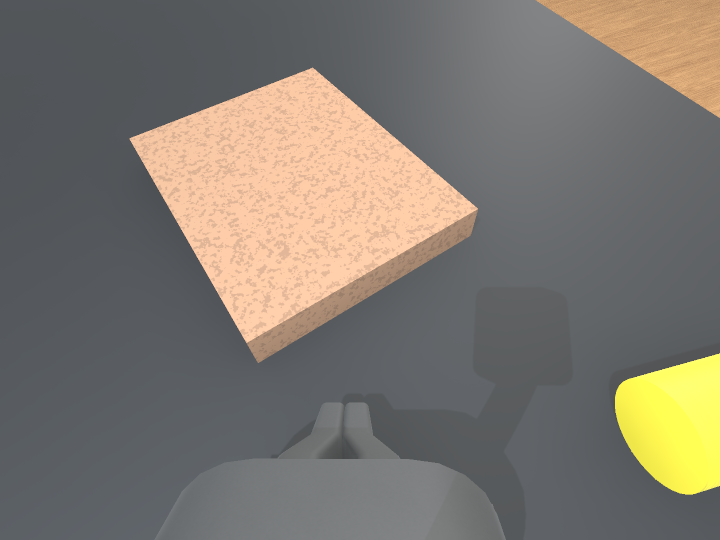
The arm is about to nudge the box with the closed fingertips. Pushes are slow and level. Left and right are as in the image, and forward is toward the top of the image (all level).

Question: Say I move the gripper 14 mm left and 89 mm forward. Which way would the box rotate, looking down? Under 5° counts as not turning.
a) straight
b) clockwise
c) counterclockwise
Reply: a

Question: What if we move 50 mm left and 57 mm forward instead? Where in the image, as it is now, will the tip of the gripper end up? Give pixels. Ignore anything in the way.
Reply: [245, 306]

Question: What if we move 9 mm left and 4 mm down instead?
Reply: [324, 431]
